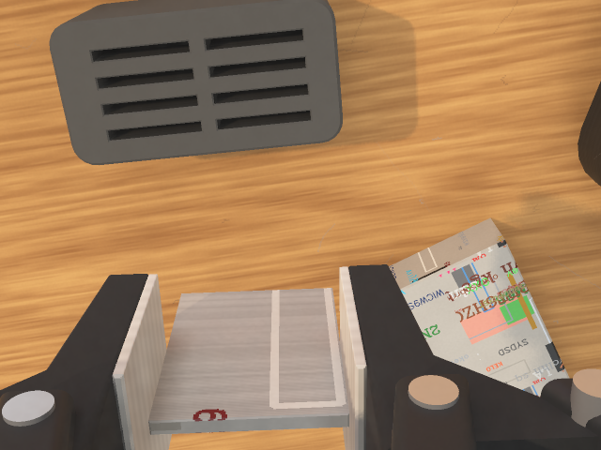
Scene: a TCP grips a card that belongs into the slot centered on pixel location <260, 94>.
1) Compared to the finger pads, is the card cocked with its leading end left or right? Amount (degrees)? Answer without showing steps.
0°
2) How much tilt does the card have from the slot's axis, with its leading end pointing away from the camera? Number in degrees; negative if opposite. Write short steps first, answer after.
If it were straight, the card would be seen about 29° from end-on
It's seen about 29° from end-on
Its tail end leans 29 - 29 = 0°
=> 0
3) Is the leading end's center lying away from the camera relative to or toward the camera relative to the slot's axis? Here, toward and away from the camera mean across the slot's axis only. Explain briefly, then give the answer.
Leading end at x=257, y=295, slot at x=260, y=94
Gap along the axis ≈ 84.6 mm
Pushed straight in, it lands at x=267, y=142
Its miss has a component of 46.8 px away from the camera
Scale that way ≈ 3.72 px/mm
Offset = 46.8 / 3.72 = 12.6 mm
=> away
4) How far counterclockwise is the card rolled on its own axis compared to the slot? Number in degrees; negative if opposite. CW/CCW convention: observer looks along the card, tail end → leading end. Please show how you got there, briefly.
Across its leading end, its midline runs from x=182, y=298 to x=332, y=293
Matched to the slot, that would run from x=182, y=303 to x=332, y=288
So it's rolled about 4° clockwise
=> -4
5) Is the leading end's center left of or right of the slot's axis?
right
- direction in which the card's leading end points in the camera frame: [-0.02, -0.39, 0.92]
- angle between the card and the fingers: 0°
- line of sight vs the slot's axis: 13°
